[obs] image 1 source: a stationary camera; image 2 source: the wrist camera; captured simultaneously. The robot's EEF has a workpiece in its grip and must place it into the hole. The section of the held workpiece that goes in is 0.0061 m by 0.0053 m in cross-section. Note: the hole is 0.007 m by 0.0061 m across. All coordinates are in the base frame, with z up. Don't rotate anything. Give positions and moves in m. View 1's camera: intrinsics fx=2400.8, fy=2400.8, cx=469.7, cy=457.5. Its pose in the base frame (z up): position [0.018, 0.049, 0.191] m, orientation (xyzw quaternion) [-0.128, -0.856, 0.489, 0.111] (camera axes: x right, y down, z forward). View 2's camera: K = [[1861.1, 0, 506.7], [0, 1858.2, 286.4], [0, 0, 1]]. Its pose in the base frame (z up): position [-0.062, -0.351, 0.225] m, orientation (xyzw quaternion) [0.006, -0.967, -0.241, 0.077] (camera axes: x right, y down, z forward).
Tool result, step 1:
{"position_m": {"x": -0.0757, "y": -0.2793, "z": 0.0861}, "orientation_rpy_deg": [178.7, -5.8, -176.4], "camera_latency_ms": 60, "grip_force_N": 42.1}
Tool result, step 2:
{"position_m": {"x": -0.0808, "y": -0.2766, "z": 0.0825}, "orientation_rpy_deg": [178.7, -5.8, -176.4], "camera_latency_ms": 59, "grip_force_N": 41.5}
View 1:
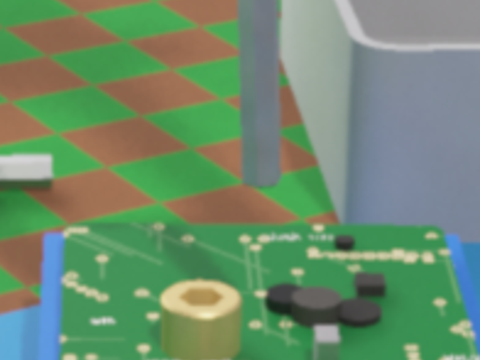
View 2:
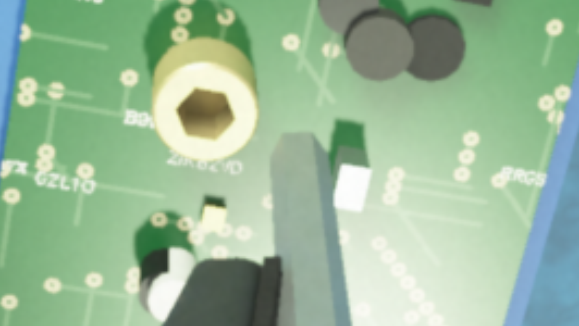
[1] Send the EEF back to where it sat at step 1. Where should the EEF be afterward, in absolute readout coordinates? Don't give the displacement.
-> {"x": -0.0757, "y": -0.2793, "z": 0.0861}

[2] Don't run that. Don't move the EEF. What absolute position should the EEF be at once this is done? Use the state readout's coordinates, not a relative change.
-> {"x": -0.0808, "y": -0.2766, "z": 0.0825}
